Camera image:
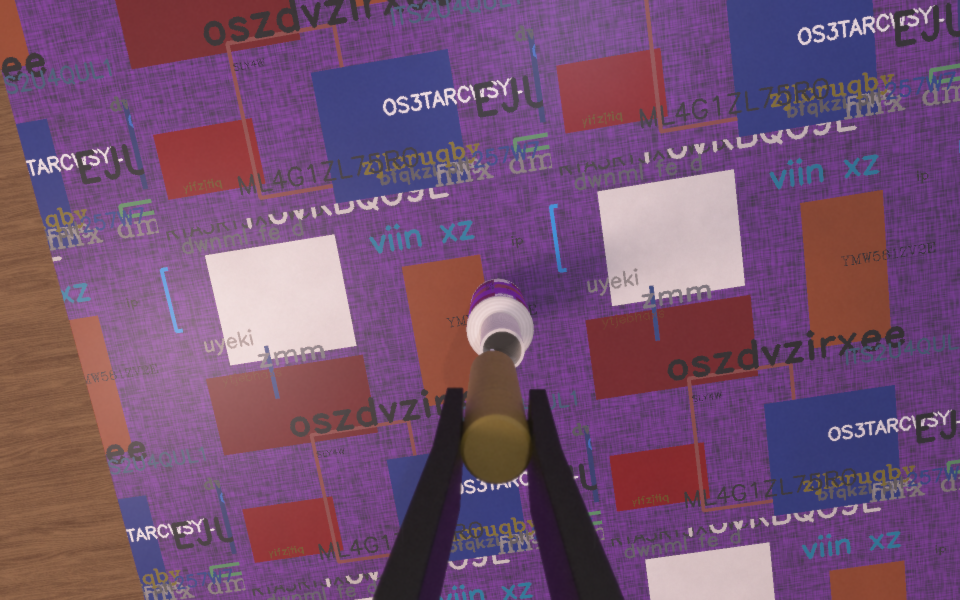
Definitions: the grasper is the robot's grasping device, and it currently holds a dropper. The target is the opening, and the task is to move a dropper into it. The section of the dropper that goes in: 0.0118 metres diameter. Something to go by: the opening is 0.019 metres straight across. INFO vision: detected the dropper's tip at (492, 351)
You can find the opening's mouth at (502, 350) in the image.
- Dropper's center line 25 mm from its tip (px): (492, 363)
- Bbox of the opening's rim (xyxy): [482, 331, 521, 369]
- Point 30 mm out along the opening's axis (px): (504, 368)
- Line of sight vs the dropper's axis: 13°
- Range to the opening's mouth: 25.7 cm
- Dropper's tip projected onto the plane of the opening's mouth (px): (492, 348)

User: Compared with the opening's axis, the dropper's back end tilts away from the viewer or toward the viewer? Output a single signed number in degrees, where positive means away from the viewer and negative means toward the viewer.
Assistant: -3

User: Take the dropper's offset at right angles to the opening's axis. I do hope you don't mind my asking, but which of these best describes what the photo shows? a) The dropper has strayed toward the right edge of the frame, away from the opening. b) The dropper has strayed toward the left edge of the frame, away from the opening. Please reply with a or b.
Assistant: b

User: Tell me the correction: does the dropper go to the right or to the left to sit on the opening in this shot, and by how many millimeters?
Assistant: To the right, 4.9 millimeters

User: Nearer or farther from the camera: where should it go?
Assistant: farther

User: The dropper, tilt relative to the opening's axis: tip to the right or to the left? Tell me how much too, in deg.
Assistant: 0°
